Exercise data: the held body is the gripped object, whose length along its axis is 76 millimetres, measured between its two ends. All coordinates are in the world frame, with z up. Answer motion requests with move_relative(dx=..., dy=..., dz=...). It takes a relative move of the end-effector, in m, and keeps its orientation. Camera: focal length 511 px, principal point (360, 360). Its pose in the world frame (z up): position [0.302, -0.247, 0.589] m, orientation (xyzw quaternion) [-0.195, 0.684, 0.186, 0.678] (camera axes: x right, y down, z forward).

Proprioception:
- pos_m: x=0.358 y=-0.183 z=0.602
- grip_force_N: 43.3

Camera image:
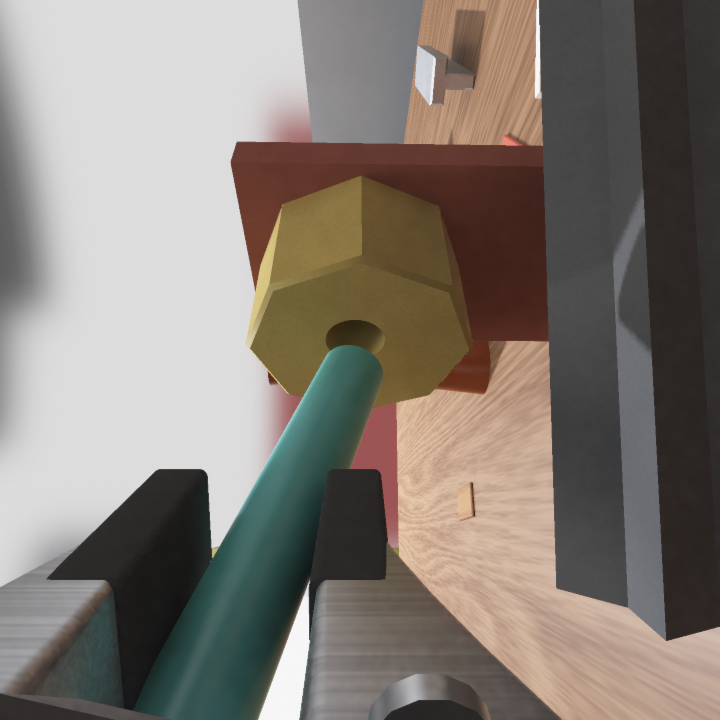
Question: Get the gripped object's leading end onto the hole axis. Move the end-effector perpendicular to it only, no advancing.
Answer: move_relative(dx=0.001, dy=0.003, dz=0.000)
